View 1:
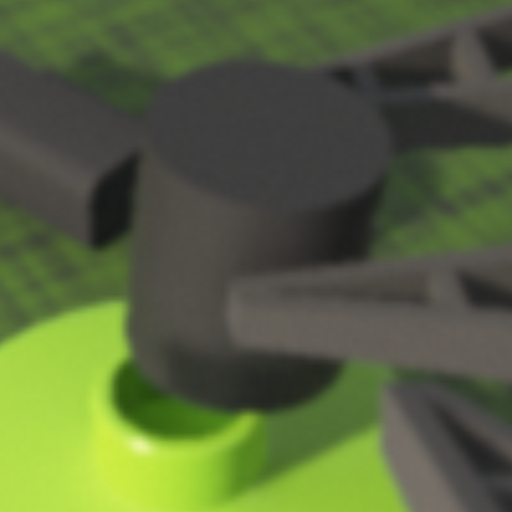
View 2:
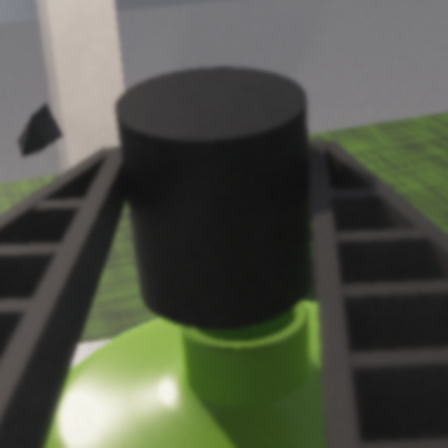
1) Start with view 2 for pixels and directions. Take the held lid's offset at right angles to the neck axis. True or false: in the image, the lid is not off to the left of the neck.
False

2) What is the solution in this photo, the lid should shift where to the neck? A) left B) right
B

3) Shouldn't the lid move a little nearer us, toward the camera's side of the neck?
No

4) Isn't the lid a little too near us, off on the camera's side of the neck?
Yes

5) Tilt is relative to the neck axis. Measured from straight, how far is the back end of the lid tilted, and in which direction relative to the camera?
5°, toward the camera

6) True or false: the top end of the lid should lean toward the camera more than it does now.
False
